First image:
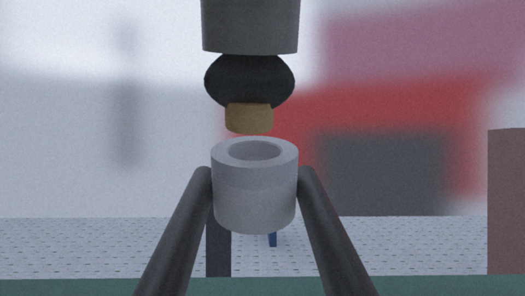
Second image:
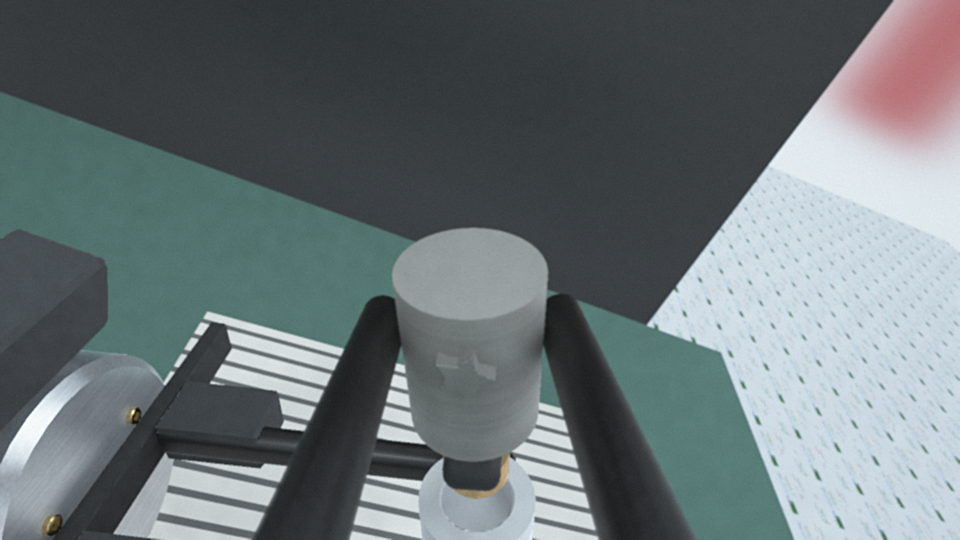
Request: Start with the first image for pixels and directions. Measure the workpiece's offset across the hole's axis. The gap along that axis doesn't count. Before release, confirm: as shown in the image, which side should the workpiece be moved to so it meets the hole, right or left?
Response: Right
